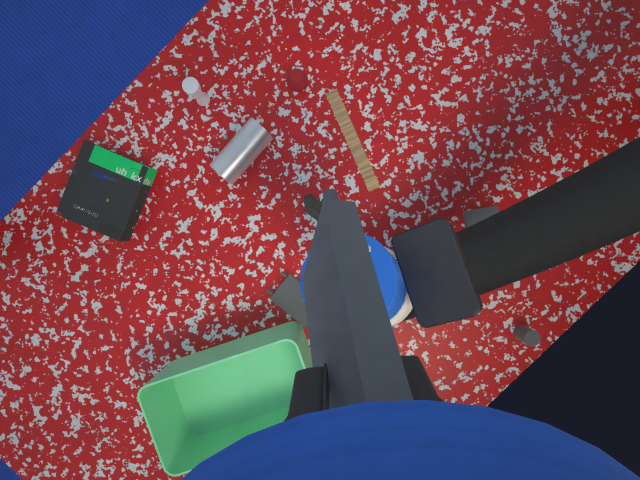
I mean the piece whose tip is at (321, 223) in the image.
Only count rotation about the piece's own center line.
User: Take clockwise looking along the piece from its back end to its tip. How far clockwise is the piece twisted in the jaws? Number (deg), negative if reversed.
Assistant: +19
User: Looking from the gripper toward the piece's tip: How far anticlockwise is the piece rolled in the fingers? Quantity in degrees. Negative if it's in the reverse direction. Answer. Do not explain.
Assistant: -19
